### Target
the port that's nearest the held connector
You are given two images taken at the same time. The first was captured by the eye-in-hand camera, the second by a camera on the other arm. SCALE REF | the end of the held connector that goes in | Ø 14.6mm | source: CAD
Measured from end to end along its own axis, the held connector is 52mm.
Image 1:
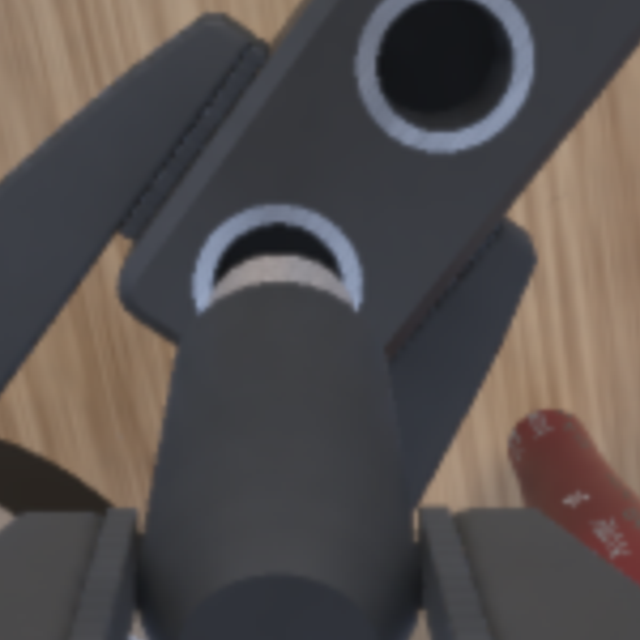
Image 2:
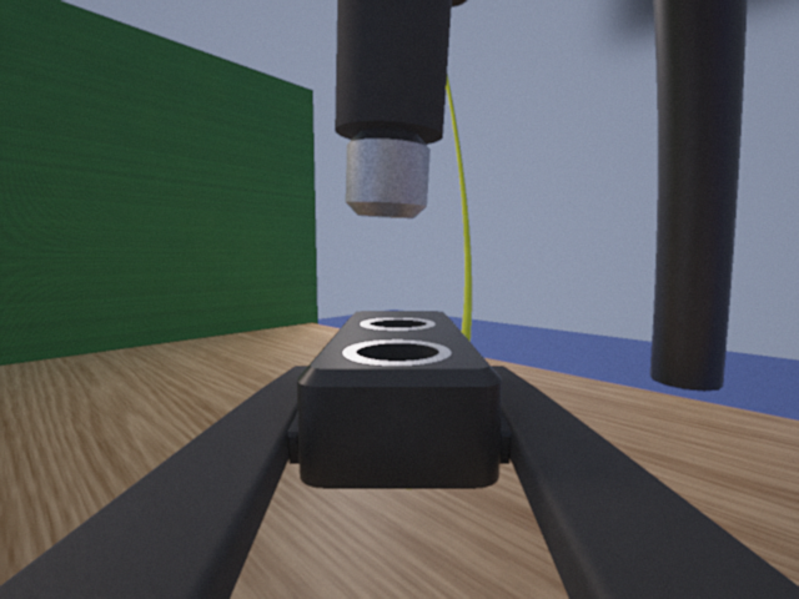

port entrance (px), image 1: (277, 286)
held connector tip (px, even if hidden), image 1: (280, 318)
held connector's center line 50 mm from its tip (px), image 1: (278, 636)
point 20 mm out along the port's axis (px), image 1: (277, 343)
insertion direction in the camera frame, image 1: [0.01, -0.29, 0.96]
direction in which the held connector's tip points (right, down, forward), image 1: [0.02, -0.38, 0.93]
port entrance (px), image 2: (397, 351)
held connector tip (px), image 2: (385, 217)
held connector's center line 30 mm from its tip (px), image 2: (393, 34)
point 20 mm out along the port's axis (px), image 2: (397, 238)
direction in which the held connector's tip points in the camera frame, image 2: [-0.05, 0.98, 0.18]
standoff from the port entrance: 24 mm
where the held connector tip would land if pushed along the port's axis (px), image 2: (386, 347)
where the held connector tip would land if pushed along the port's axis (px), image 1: (279, 253)
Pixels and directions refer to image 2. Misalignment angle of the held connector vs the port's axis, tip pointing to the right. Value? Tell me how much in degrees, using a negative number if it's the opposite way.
-3
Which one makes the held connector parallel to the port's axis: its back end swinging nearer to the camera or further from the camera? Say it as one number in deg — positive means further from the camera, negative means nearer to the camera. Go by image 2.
5
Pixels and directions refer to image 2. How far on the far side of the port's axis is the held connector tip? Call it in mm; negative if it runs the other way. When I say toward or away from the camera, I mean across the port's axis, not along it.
3
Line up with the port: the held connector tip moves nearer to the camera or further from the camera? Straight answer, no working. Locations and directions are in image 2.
nearer
